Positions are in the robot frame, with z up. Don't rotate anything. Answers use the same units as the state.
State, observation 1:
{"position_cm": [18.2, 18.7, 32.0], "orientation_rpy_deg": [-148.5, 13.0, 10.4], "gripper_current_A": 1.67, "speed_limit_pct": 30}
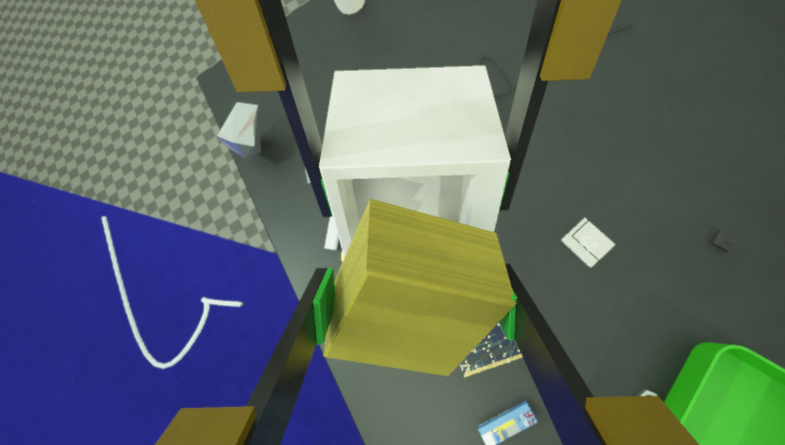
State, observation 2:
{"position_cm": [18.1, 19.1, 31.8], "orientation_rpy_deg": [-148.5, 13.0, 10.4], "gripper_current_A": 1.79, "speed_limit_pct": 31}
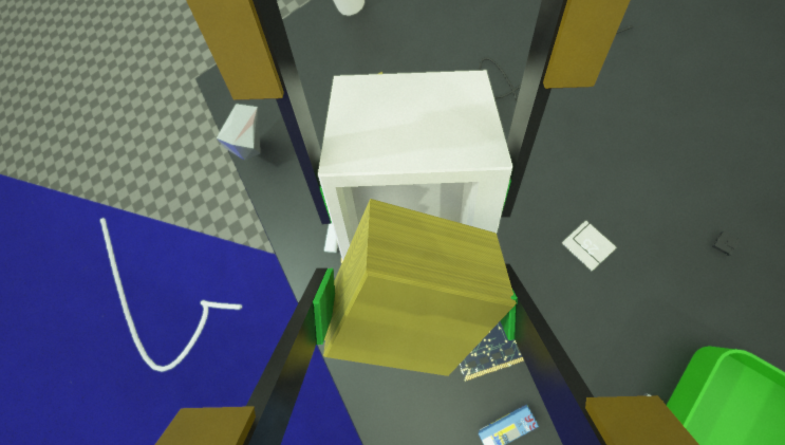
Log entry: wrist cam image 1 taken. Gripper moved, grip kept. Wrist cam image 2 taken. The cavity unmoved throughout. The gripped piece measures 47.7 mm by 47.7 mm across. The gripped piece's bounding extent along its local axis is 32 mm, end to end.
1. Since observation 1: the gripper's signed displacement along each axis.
[-0.1, 0.4, -0.2]
